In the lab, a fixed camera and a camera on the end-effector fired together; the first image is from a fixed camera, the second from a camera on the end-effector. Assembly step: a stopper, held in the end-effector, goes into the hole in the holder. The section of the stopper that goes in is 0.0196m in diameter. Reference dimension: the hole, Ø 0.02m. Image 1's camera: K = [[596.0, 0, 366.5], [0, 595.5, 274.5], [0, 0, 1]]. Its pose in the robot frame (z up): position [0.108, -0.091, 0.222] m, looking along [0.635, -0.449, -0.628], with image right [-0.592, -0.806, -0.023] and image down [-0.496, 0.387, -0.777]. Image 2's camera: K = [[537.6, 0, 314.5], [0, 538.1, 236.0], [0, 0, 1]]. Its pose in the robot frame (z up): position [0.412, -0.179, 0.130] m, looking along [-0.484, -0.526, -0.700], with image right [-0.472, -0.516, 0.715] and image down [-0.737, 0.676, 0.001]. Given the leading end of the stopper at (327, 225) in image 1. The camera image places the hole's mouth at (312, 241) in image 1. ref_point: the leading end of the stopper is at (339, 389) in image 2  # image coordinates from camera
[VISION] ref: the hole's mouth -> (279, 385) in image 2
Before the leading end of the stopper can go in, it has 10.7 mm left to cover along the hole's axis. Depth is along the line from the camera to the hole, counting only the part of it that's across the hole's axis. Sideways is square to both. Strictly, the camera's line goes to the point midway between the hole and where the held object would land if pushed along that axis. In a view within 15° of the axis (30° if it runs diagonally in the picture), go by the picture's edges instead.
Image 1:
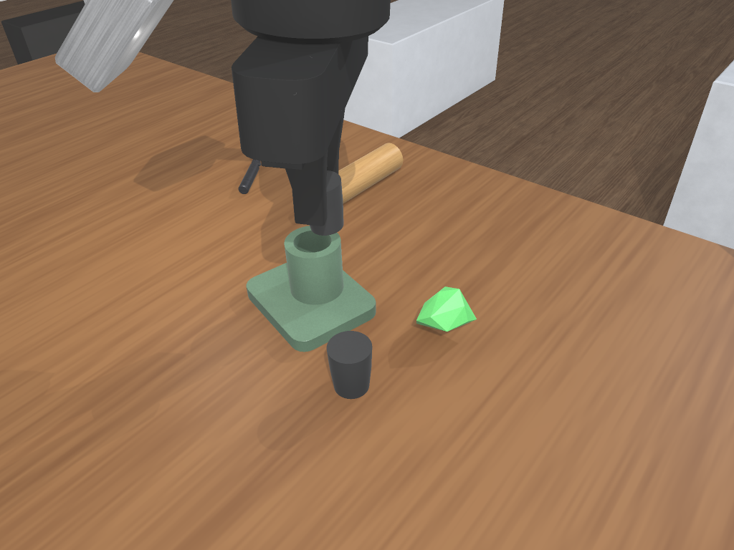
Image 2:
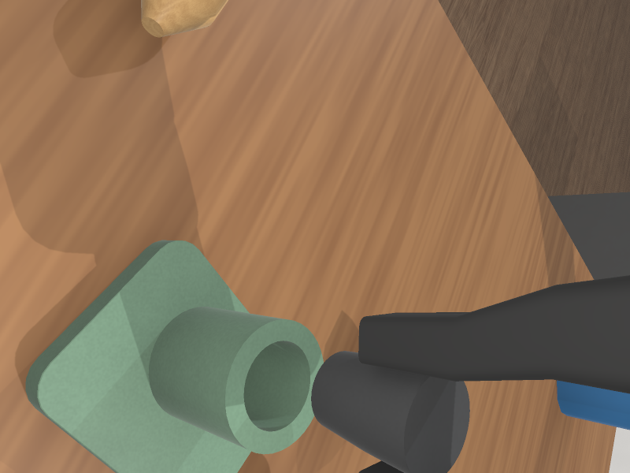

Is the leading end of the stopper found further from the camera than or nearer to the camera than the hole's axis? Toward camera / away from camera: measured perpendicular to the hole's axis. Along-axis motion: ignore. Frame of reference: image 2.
Further
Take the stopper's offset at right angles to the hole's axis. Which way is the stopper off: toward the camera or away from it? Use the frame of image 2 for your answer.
Away from the camera, 8 mm.
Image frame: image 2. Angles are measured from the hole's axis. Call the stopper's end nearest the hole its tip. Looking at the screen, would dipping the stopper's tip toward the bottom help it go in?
Yes
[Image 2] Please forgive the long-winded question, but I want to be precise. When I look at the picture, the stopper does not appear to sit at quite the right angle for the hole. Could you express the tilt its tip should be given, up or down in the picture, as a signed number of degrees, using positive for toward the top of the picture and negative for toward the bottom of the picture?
-3.6°
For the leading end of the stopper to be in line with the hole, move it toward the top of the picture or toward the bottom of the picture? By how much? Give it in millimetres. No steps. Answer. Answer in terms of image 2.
Down, 3 mm
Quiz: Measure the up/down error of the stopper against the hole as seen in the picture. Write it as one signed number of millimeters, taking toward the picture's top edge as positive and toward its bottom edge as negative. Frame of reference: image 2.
+3 mm
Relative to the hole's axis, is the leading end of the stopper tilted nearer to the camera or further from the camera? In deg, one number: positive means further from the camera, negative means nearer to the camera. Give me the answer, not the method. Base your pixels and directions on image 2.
2.4
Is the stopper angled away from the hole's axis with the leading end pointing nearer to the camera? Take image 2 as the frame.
No
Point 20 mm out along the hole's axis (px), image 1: (309, 209)
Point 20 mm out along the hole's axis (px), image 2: (346, 405)
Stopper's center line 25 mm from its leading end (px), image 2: (433, 423)
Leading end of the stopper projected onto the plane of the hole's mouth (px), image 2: (305, 380)
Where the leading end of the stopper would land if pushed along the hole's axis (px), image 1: (328, 242)
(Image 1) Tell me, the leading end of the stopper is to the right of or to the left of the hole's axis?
Right
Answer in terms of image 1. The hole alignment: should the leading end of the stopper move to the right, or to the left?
Left
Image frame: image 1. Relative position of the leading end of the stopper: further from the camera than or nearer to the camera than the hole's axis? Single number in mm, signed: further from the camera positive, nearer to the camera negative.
-2
